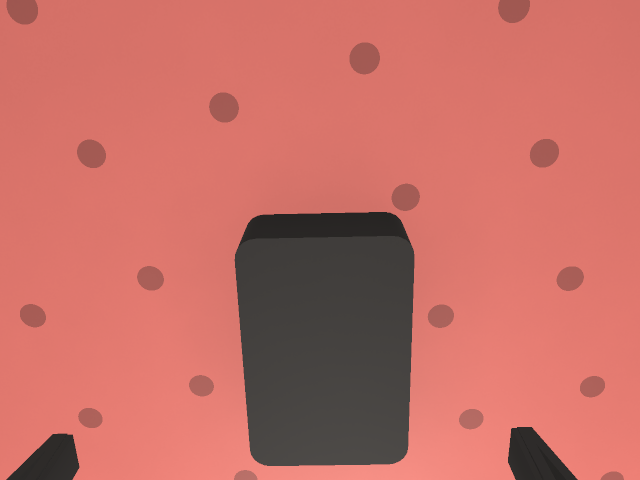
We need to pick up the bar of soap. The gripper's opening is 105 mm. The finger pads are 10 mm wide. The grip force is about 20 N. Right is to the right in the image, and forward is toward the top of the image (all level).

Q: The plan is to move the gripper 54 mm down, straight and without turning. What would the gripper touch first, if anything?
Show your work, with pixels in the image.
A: Path of the gripper's tip: (291, 447) to (300, 337)
Height above the table: 90 mm to 36 mm
Nothing is in the way.
Answer: Nothing

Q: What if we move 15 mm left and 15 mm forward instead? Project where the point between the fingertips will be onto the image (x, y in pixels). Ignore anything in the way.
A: (227, 393)

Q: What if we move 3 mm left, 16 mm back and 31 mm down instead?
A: (287, 420)

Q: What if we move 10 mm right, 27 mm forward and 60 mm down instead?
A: (329, 255)

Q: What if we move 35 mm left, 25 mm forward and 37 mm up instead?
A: (70, 473)

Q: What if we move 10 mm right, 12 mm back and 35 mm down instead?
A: (330, 401)

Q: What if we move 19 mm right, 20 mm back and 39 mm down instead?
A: (358, 414)
